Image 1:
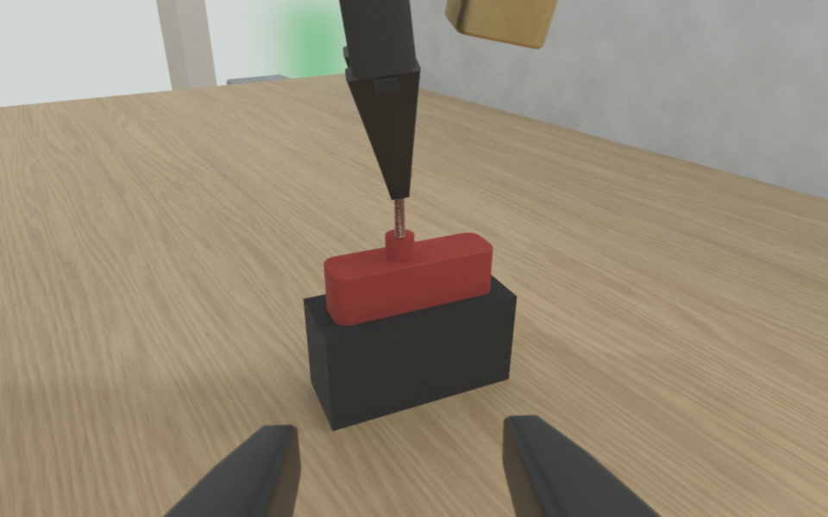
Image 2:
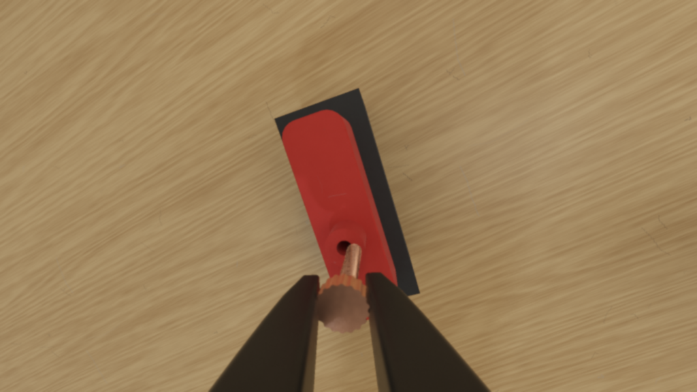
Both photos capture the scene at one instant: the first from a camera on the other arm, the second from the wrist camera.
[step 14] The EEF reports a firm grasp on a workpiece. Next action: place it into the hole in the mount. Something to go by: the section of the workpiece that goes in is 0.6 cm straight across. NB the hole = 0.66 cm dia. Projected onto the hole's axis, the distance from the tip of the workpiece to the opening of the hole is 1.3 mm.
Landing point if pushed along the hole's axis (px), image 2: [354, 249]
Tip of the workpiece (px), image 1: [399, 235]
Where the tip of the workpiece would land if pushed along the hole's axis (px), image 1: [399, 237]
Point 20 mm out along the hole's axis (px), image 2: [337, 270]
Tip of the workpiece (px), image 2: [354, 250]
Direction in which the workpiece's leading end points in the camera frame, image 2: [0.10, -0.20, 0.97]
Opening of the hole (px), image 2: [344, 248]
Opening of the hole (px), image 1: [399, 234]
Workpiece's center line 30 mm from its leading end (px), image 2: [345, 290]

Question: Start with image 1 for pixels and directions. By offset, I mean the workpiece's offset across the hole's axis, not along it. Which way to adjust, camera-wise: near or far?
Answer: Far.

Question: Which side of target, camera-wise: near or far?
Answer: Near.
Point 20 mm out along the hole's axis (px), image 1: [399, 201]

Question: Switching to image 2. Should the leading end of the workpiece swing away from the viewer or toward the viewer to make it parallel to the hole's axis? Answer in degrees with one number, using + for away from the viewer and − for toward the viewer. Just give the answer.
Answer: 0.6

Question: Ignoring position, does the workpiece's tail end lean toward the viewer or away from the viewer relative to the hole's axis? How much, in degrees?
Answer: Away, 0.6 degrees
